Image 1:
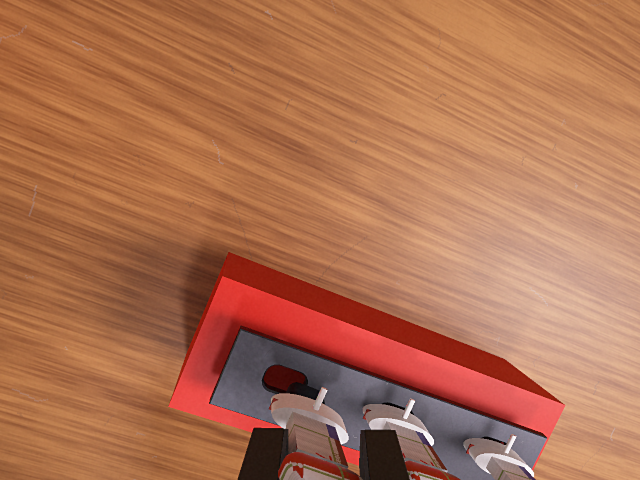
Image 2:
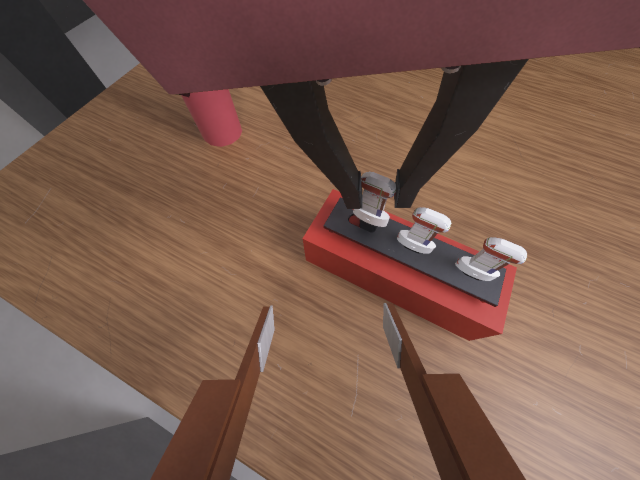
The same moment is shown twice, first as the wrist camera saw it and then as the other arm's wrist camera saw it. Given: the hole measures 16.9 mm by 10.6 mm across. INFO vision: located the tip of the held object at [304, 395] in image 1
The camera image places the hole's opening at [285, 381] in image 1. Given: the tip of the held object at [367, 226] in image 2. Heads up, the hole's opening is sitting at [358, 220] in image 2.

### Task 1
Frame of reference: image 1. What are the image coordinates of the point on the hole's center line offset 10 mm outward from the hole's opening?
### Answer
[287, 394]
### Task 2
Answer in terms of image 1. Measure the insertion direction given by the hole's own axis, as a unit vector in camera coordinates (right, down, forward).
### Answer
[-0.15, -0.16, 0.98]
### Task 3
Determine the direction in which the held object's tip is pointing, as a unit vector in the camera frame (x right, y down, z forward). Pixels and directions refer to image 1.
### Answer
[-0.13, -0.12, 0.98]
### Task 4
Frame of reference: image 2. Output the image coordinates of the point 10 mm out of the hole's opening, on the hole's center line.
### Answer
[360, 214]
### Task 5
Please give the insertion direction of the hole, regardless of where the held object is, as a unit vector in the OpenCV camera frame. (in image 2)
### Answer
[-0.01, 0.44, 0.90]
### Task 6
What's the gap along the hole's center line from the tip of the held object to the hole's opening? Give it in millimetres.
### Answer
0.7 mm
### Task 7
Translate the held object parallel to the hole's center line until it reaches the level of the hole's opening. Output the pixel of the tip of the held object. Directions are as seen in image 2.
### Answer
[367, 226]
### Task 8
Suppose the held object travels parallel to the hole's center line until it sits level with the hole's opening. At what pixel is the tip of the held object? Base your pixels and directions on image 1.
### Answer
[303, 394]
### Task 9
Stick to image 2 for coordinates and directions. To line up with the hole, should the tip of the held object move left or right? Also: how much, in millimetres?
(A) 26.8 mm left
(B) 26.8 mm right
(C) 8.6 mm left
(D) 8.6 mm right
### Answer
C
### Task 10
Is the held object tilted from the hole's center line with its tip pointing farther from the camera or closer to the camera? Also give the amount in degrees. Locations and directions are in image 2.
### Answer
2° closer
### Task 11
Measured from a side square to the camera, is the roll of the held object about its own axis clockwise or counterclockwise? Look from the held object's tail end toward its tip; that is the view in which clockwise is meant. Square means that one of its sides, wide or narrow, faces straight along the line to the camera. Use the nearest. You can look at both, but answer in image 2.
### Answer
clockwise
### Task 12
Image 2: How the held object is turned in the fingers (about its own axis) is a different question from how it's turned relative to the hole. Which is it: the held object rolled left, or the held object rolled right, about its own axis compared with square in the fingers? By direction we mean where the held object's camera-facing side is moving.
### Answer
left
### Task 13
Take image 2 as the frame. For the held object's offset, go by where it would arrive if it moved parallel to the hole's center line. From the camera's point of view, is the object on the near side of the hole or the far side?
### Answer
The near side.
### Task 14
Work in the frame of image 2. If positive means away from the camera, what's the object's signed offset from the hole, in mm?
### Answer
-4.0 mm
